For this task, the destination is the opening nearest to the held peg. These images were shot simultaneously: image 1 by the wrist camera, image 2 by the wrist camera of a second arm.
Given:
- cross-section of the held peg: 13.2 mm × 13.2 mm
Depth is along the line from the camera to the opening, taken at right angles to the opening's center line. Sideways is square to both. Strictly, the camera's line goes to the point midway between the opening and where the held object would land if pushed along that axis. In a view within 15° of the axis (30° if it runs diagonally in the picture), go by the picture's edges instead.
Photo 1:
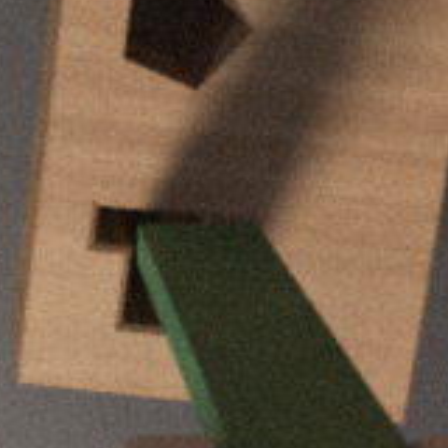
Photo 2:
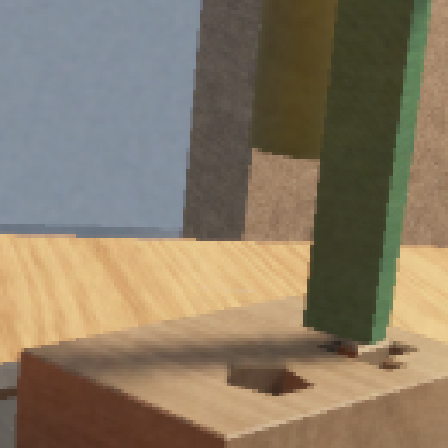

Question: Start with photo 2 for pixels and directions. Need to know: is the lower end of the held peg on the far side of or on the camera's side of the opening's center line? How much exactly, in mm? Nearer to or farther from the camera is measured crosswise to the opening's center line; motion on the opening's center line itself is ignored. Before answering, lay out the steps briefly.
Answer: Photo 2: leading end at (357, 329), opening at (378, 351)
Photo 1: leading end at (196, 281), opening at (150, 270)
Let g be the gap along the axis, d the offset away from photo 2's camera, and s the offset to the right in photo 2
s ≈ -3.9 mm
In photo 2 it looks 3.2 mm out along the axis: 0.96 g + 0.28 d = 3.2
In photo 1 it looks 2.9 mm out along the axis: 0.28 g + 0.95 d + 0.15 s = 2.9
Solving: g = 2.5 mm, d = 2.9 mm
=> Far side, 2.9 mm

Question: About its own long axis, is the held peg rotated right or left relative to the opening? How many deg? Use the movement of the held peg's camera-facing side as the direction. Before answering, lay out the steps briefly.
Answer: Across its leading end, its midline runs from (324, 320) to (392, 338)
Matched to the opening, that would run from (326, 319) to (389, 339)
So it's rolled about 6° right
=> Right, 6°

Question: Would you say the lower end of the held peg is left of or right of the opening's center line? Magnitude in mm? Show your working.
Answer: Leading end at (357, 329), opening at (378, 351)
Gap along the axis ≈ 2.5 mm
Pushed straight in, it lands at (355, 343)
Its miss has a component of 23.9 px left
Scale that way ≈ 6.12 px/mm
Offset = 23.9 / 6.12 = 3.9 mm
=> Left, 3.9 mm
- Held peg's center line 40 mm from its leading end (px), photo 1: (255, 403)
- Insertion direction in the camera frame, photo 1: [0.06, -0.24, 0.97]
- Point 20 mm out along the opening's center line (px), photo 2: (395, 232)
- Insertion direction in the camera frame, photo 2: [-0.06, 0.94, 0.32]
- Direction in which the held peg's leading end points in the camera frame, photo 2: [-0.05, 0.95, 0.31]
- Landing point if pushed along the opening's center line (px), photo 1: (193, 275)
